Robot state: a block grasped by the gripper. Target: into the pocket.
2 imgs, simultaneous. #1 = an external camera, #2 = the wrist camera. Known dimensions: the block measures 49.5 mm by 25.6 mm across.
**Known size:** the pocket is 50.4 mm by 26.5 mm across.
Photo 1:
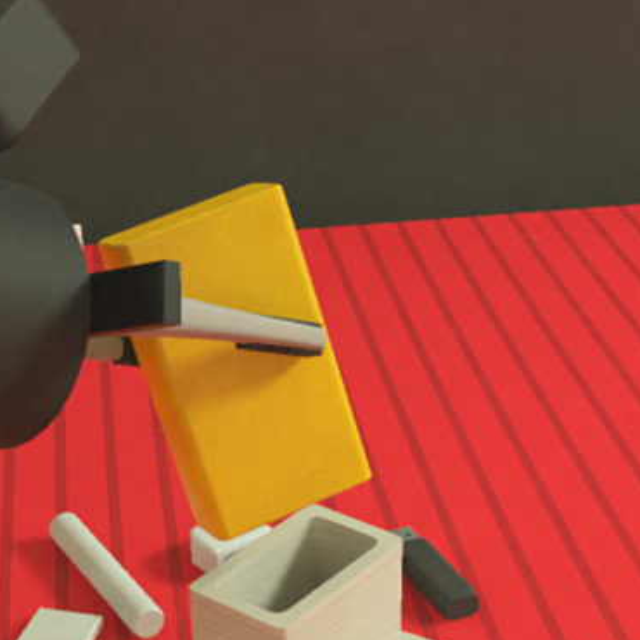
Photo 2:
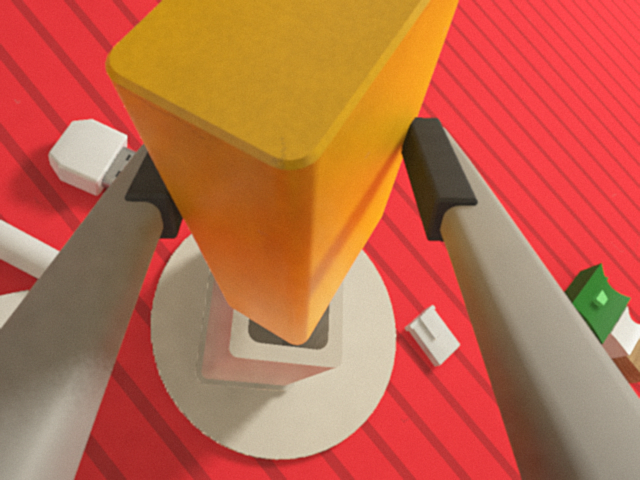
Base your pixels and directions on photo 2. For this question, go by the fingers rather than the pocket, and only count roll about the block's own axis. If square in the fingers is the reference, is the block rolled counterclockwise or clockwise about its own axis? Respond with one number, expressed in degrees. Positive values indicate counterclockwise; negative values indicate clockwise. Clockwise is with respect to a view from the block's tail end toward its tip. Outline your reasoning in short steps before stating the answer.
Across its tip, its midline runs from (272, 232) to (344, 273)
Square in the fingers, that would run from (266, 252) to (350, 253)
So it's rolled about 31° clockwise
Answer: -31

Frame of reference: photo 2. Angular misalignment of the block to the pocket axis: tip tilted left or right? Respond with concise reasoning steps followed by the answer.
Tip at (308, 252)
50 mm back along its center line: (311, 154)
If it were straight, that would be at (398, 163)
The difference has a component of 81.6 px left
At about 4.78 px/mm, that's 81.6 / 4.78 = 17.1 mm
Its tail end leans asin(17.1 / 50) = 20° that way, so its tip points right
Answer: Right

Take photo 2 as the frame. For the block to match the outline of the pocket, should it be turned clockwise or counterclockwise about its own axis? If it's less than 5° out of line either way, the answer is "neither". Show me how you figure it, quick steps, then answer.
Across its tip, its midline runs from (272, 232) to (344, 273)
Matched to the pocket, that would run from (266, 250) to (350, 254)
So it's rolled about 28° clockwise
Answer: Counterclockwise

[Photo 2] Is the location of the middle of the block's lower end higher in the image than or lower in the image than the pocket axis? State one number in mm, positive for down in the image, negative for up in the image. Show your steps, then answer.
Tip at (308, 252), pocket at (293, 269)
Gap along the axis ≈ 21.2 mm
Pushed straight in, it lands at (285, 275)
Its miss has a component of 6.8 px down in the image
Scale that way ≈ 2.88 px/mm
Offset = 6.8 / 2.88 = 2.4 mm
Answer: 2.4
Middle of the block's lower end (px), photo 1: (284, 502)
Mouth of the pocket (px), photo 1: (297, 562)
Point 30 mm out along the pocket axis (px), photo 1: (295, 475)
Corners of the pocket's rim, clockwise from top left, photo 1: (209, 585), (314, 513), (383, 540), (279, 616)
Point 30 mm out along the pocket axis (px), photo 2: (329, 235)
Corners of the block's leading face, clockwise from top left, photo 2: (314, 172), (383, 208), (300, 346), (225, 301)
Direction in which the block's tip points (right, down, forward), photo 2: [-0.04, 0.40, 0.92]
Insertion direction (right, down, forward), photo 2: [-0.38, 0.37, 0.85]
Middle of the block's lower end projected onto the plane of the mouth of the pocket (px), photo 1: (285, 563)

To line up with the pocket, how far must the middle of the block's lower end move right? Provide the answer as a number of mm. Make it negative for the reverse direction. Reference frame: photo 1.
3.6

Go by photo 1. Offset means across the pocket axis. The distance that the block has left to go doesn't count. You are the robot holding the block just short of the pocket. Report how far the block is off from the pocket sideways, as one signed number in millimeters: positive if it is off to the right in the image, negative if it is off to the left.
-3.6 mm
